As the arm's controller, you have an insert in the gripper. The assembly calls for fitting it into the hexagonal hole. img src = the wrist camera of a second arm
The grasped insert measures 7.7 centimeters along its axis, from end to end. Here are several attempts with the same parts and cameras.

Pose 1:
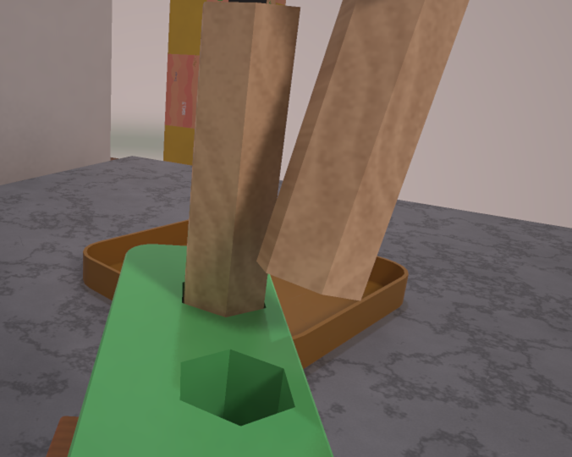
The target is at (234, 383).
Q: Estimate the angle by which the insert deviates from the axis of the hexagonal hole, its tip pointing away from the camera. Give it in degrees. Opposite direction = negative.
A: -14.3
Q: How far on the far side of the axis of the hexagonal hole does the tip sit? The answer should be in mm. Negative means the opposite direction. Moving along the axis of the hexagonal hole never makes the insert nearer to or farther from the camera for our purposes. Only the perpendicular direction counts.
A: 15.3
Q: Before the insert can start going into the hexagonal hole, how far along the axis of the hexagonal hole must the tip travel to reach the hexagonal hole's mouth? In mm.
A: 13.8 mm

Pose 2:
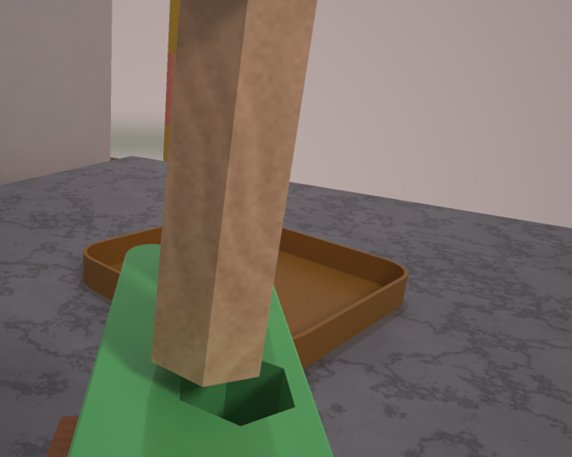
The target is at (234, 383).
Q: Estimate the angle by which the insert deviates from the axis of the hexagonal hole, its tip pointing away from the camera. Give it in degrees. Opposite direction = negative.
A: -1.8
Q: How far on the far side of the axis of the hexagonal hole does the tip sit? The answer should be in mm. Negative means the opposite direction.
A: 1.1
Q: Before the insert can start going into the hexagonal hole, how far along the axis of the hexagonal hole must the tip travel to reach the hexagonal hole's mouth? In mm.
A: 4.5 mm

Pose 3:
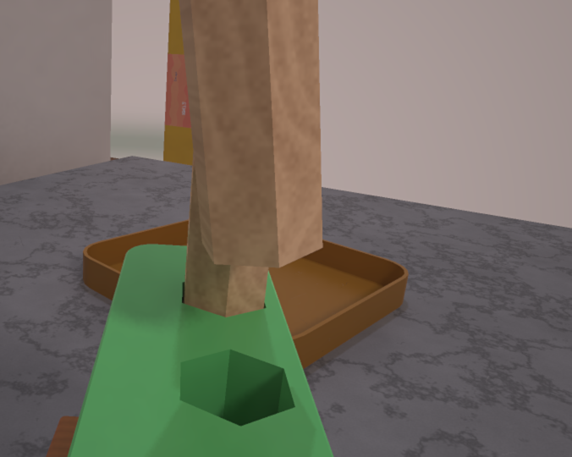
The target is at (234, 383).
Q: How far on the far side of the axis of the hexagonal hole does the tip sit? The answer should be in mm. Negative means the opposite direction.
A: 5.9
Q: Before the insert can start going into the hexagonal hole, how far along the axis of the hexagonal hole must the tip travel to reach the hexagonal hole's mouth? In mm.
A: 22.8 mm
